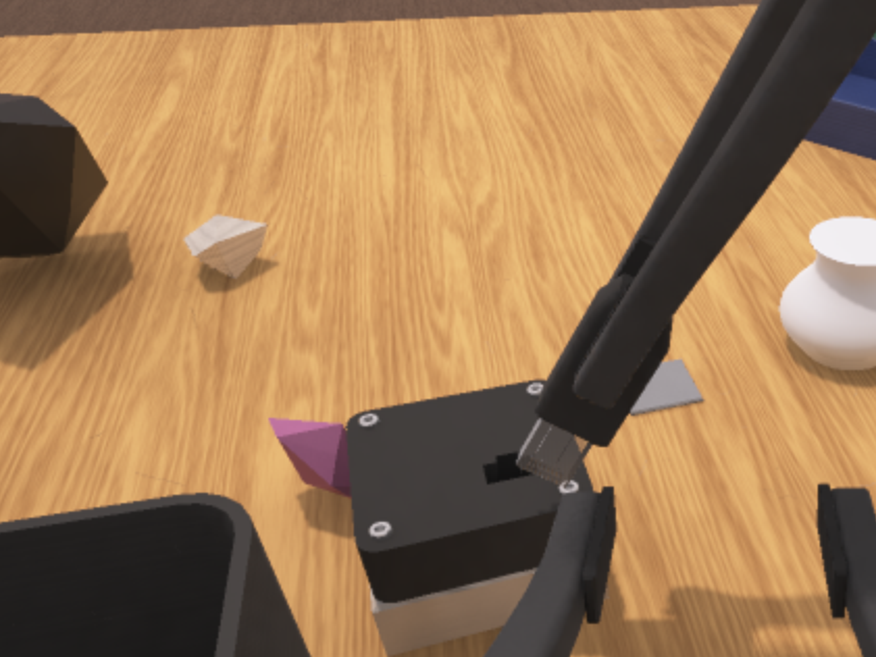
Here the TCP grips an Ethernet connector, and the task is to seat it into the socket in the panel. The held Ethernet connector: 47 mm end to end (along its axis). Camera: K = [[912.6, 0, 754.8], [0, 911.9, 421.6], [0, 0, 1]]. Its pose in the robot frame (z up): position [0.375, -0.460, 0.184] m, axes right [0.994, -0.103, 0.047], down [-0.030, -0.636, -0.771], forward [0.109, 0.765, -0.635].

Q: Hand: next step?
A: Tilt the Ethernet connector's rear end 31.4° left, pivoting on its bottom. Turn it 21.9° counterclockwise, as seen from its rear end. Shift the Ethernet connector 6.9 mm left and 16.7 mm farther from the camera. Then push it straight in.
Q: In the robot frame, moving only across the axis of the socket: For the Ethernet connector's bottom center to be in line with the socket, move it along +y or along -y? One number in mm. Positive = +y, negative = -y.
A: 15.1
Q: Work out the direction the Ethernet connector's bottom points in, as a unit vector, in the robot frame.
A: [-0.51, -0.12, -0.85]
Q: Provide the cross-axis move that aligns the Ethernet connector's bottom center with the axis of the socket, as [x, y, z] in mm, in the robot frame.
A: [-9.8, 15.1, 0.0]
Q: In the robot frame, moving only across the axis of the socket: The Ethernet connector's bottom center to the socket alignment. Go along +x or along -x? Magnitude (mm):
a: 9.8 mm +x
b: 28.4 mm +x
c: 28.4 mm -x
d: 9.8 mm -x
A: d
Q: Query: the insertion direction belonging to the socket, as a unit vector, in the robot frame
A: [0.00, 0.00, -1.00]
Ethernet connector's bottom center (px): (542, 469)
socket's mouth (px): (510, 469)
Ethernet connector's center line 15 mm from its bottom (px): (574, 417)
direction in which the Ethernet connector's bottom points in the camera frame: [-0.53, 0.75, 0.40]
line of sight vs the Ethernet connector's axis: 56.9°
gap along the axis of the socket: 13.3 mm
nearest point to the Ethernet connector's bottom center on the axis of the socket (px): (503, 426)
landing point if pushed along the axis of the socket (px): (548, 512)
